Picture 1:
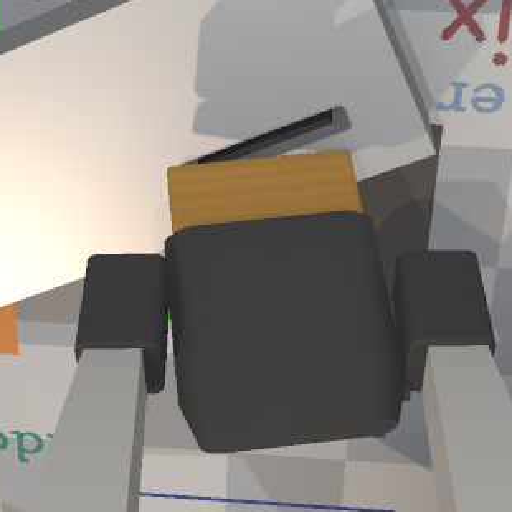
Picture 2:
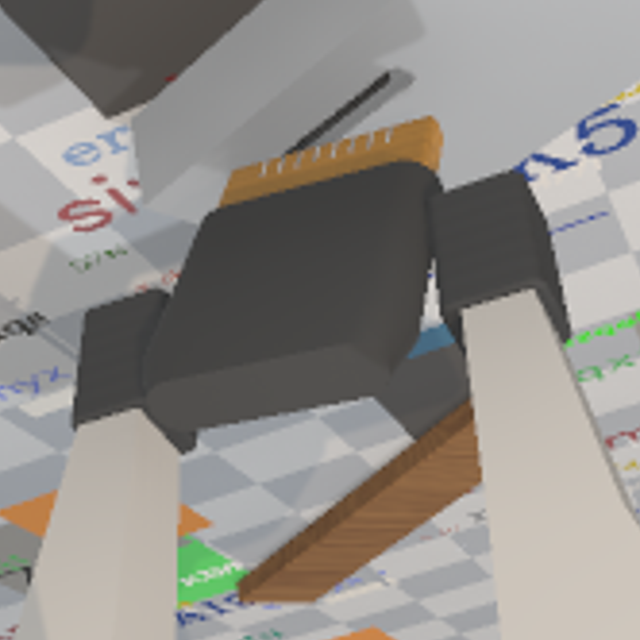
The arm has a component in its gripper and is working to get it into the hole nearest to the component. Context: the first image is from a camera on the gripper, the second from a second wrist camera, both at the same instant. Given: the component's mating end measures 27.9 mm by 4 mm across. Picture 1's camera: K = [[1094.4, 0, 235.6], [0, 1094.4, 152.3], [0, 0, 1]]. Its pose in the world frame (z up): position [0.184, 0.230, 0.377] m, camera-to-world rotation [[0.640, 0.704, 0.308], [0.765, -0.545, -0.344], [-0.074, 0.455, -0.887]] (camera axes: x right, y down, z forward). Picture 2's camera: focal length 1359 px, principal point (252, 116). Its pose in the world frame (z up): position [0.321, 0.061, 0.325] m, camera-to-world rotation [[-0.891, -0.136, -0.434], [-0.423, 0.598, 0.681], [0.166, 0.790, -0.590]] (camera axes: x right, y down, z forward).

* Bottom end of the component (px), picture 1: (258, 164)
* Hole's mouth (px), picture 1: (263, 147)
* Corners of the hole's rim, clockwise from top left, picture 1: (175, 166), (342, 104), (353, 127), (187, 188)
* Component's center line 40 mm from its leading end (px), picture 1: (296, 416)
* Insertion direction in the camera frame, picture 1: [0.07, -0.46, 0.89]
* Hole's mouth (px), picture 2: (327, 133)
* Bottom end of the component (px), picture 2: (334, 155)
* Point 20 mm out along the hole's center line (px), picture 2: (361, 268)
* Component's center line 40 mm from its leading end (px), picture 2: (270, 371)
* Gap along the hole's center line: 4.2 mm
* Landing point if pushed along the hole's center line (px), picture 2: (328, 129)
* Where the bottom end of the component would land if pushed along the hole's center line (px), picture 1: (260, 151)

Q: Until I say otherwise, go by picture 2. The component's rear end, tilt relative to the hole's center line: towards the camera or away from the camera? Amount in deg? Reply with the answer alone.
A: Towards, 26°

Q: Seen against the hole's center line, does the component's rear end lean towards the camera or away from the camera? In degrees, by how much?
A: Towards, 26°

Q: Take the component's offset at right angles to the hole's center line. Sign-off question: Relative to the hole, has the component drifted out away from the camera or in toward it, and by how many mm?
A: In toward the camera, 0.9 mm

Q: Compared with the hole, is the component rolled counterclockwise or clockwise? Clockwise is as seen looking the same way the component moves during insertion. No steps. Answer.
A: Clockwise

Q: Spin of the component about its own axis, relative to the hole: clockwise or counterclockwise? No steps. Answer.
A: Clockwise

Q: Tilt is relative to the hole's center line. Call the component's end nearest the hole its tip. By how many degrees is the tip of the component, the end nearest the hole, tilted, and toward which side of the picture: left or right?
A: 17° to the right

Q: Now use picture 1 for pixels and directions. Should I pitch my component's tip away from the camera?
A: Yes.
